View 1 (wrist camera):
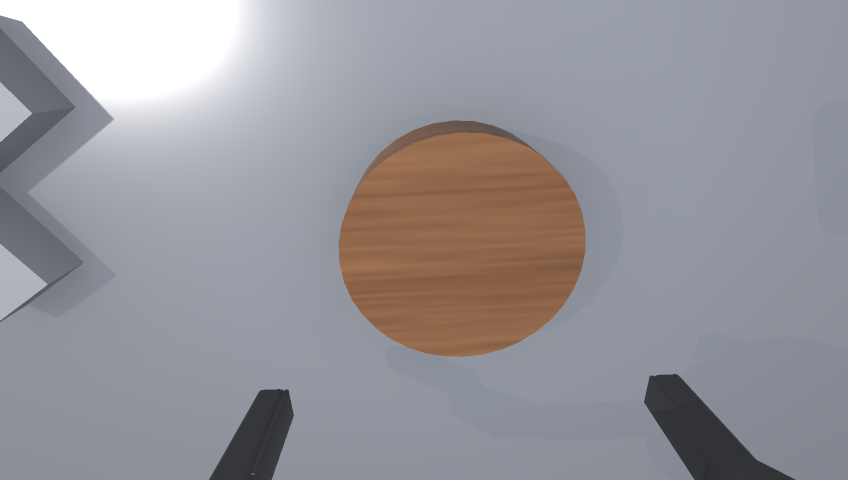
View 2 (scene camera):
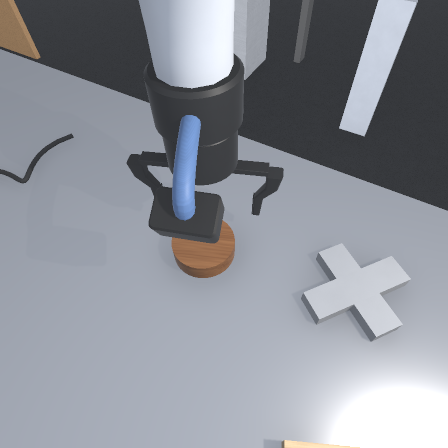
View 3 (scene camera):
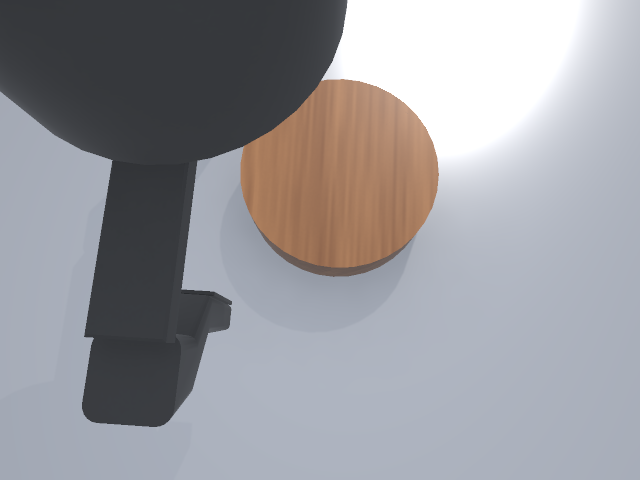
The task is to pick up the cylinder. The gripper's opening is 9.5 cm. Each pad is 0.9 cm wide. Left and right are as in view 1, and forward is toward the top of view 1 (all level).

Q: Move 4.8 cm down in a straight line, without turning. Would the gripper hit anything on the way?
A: Yes.
